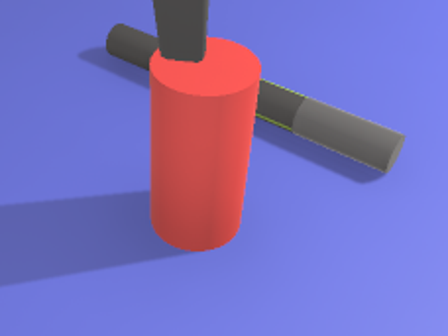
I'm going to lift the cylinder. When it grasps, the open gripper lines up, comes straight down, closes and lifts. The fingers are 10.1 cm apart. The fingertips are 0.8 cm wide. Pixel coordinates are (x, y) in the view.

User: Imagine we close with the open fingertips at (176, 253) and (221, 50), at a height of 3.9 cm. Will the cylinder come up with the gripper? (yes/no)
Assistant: yes
